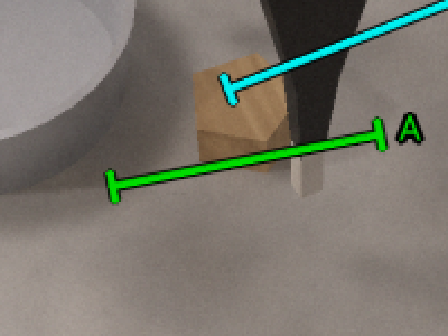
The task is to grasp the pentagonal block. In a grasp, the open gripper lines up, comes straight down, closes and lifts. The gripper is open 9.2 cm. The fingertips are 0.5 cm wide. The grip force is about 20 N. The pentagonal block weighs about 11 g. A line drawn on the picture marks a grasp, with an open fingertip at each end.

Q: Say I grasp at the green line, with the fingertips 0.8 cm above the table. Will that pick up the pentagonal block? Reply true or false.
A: false
